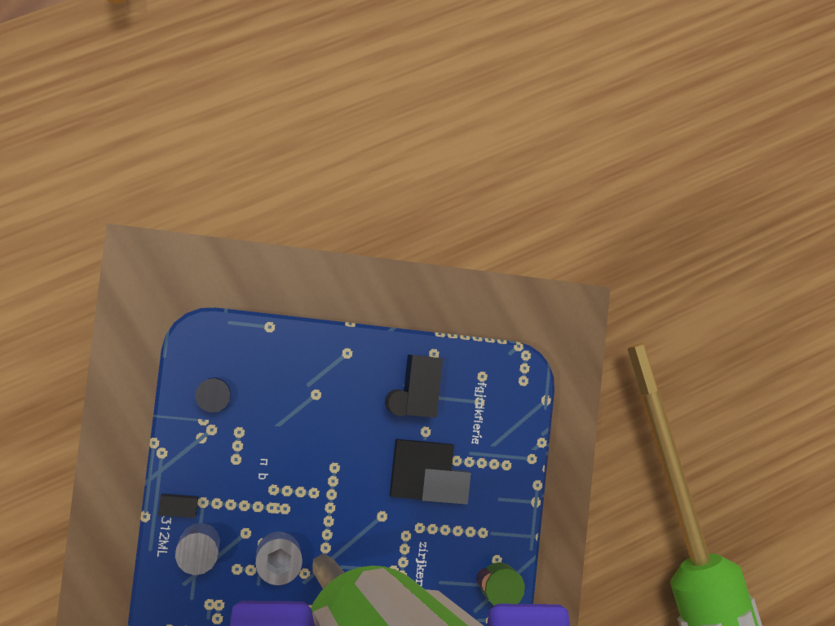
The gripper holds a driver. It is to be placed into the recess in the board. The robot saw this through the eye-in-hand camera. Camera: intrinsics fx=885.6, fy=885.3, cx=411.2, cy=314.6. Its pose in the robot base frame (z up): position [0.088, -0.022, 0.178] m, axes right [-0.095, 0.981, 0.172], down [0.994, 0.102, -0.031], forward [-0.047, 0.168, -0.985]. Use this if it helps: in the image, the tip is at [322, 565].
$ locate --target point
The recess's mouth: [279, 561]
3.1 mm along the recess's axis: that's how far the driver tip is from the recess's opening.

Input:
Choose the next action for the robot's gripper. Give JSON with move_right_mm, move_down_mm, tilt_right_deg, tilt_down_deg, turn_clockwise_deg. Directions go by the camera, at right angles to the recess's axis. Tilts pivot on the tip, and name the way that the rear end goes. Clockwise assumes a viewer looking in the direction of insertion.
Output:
{"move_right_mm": -6.9, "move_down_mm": 0.0, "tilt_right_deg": -2, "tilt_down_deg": 5, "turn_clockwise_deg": 5}

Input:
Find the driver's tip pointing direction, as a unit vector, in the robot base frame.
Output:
[0.10, -0.02, -1.00]

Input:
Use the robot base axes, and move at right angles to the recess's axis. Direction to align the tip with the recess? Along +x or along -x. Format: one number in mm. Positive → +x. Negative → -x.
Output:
0.6

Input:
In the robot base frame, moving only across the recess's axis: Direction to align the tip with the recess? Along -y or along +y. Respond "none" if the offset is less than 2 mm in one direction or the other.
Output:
-y

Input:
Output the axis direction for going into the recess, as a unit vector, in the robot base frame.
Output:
[0.00, 0.00, -1.00]

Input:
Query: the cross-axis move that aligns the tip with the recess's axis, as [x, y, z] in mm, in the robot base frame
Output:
[0.6, -6.9, 0.0]
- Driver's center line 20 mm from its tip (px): [337, 586]
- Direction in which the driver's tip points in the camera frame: [-0.20, 0.12, 0.97]
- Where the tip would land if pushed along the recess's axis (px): [321, 560]
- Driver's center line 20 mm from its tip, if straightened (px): [333, 600]
